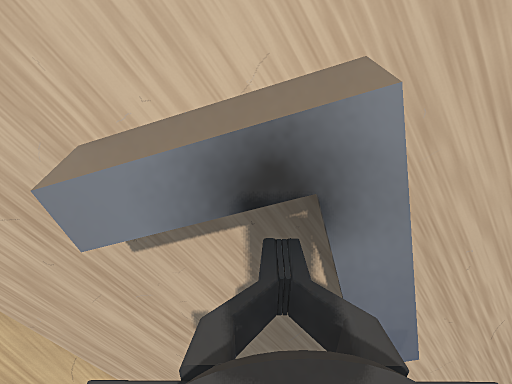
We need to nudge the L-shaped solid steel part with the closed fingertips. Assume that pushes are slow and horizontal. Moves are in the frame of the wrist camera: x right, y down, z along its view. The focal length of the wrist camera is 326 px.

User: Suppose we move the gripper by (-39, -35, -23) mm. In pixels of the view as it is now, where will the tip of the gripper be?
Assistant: (166, 165)

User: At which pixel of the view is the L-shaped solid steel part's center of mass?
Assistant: (299, 214)

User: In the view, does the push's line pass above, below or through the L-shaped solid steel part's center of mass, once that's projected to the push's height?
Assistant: Below it

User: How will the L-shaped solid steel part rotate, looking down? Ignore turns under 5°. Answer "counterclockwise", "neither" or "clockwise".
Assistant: clockwise

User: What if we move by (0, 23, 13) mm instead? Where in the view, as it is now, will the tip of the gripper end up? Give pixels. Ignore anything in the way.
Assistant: (277, 304)

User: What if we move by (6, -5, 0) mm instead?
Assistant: (294, 245)
